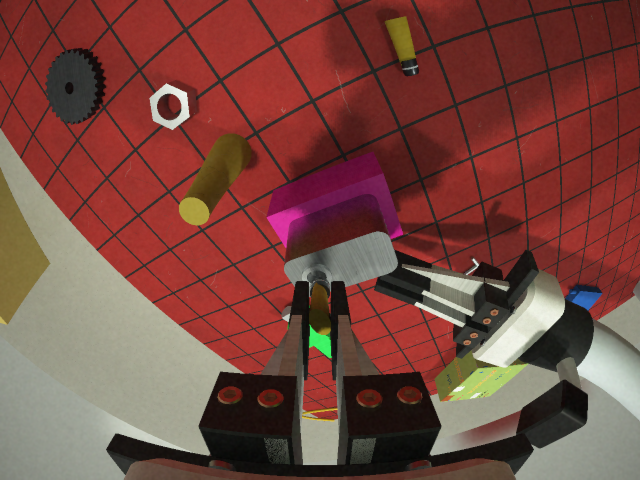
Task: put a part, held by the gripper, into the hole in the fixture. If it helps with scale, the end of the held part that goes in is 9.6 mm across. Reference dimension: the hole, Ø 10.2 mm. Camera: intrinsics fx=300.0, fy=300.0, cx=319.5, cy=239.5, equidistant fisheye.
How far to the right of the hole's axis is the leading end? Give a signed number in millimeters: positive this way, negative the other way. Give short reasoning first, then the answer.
Leading end at (320, 284), hole at (316, 277)
Gap along the axis ≈ 5.0 mm
Pushed straight in, it lands at (319, 277)
Its miss has a component of 3.1 px right
Scale that way ≈ 1.95 px/mm
Offset = 3.1 / 1.95 = 1.6 mm
=> 1.6
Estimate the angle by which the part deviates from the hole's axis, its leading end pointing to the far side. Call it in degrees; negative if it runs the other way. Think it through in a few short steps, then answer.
If it were straight, the part would be seen about 46° from end-on
It's seen about 26° from end-on
Its tail end leans 46 - 26 = 20° to the near side, so its leading end points to the far side
=> 20
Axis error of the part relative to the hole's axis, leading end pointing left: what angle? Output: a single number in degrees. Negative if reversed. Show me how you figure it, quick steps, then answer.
Leading end at (320, 284)
30 mm back along its center line: (320, 316)
If it were straight, that would be at (320, 334)
The difference has a component of 0.6 px left
At about 2.38 px/mm, that's 0.6 / 2.38 = 0.3 mm
Its tail end leans asin(0.3 / 30) = 1° that way, so its leading end points right
=> -1
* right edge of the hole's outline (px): (326, 277)
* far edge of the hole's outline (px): (316, 284)
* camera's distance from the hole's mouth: 15.4 cm
